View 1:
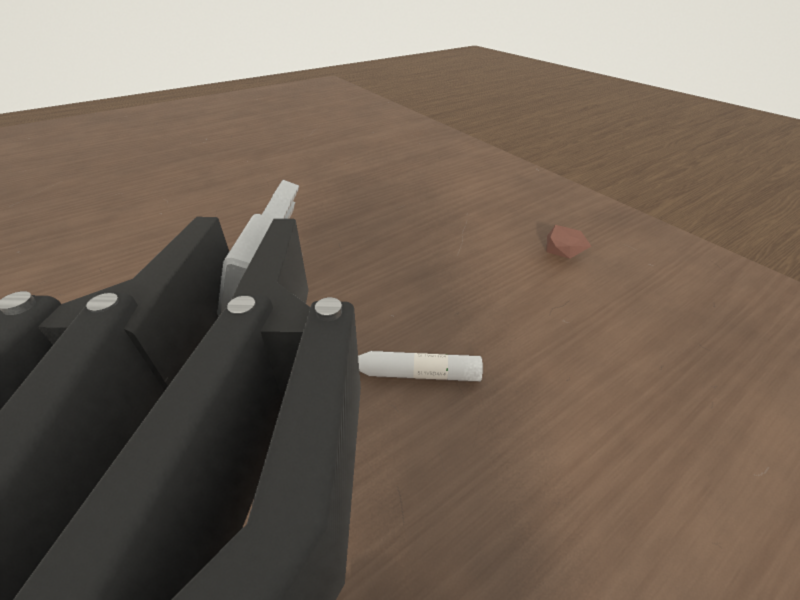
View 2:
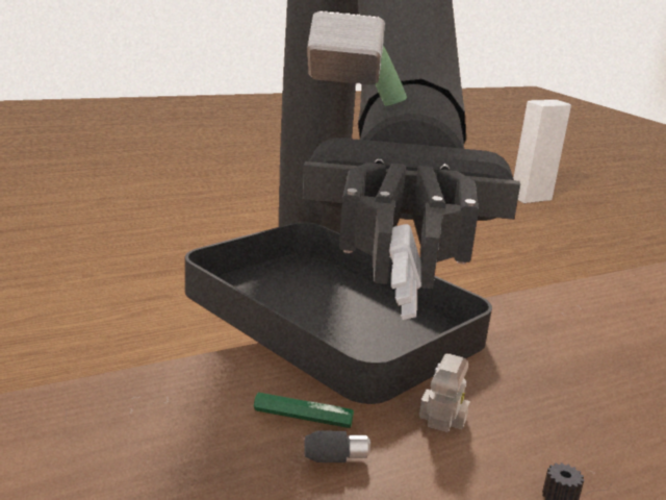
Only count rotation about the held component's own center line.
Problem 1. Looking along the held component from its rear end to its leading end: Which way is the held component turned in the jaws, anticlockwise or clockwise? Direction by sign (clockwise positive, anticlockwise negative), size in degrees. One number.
21
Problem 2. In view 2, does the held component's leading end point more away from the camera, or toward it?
Toward
